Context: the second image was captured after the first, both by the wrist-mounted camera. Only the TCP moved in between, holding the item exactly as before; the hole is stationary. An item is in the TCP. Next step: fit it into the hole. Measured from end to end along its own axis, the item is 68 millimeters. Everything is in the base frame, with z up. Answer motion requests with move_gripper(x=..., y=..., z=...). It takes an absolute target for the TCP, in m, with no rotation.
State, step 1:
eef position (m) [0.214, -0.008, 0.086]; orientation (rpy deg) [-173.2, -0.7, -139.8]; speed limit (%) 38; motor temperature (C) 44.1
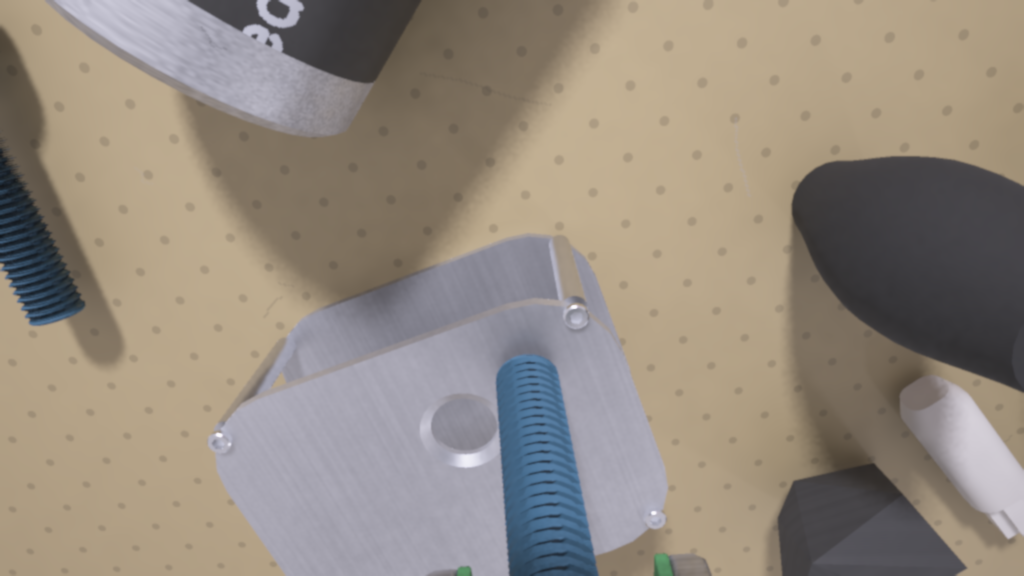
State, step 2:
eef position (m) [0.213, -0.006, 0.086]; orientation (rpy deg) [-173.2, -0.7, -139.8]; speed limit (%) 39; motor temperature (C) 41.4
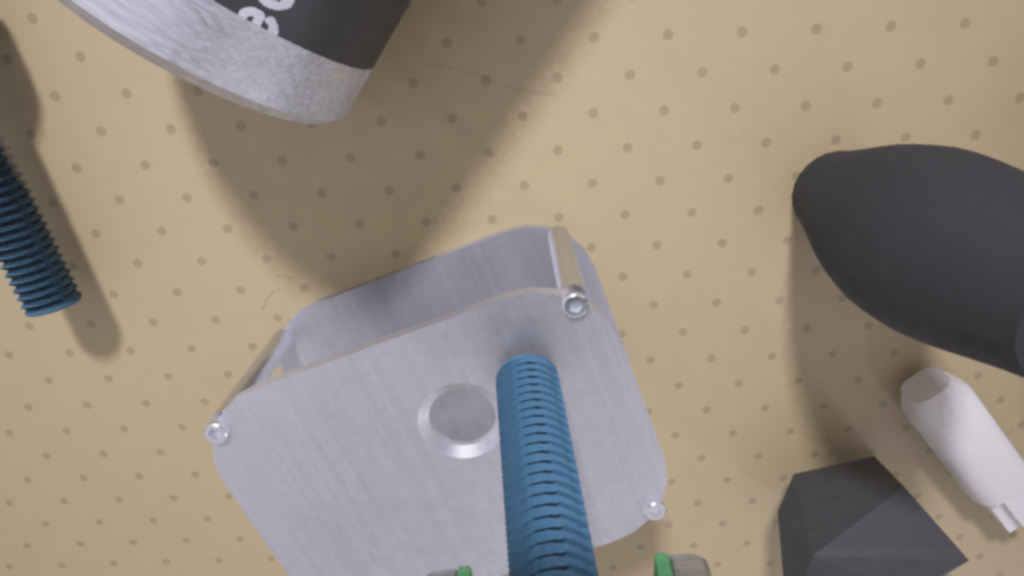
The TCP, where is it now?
[0.213, -0.006, 0.086]
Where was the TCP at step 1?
[0.214, -0.008, 0.086]
